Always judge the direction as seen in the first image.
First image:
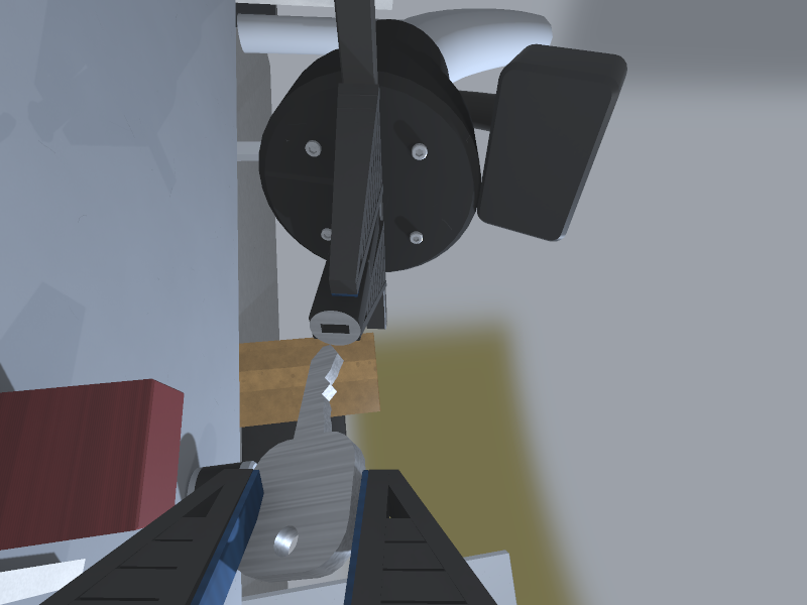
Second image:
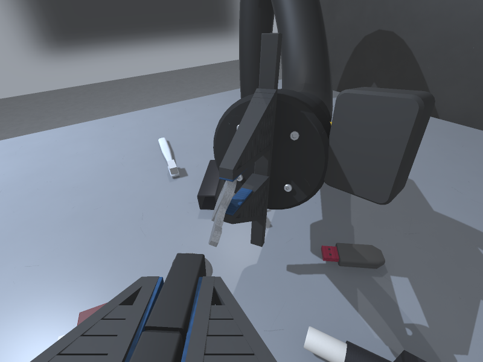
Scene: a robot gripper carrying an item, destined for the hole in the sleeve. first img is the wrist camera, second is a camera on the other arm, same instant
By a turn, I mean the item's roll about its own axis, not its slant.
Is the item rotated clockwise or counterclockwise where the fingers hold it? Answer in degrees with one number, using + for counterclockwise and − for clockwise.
22
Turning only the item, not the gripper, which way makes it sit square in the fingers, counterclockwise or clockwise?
clockwise
